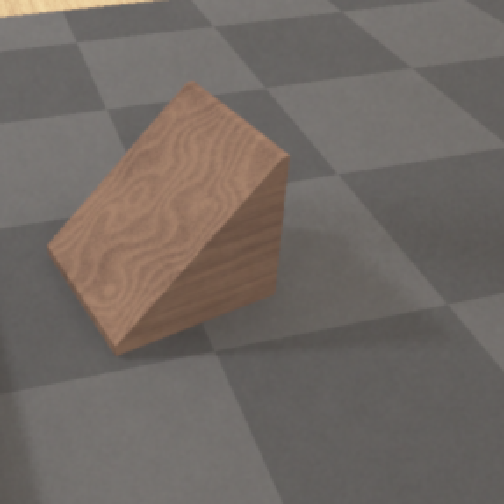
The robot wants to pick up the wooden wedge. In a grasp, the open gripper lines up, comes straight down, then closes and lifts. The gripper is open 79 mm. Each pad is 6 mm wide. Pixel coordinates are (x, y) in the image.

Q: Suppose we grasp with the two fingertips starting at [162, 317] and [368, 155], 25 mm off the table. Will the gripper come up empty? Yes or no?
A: Yes
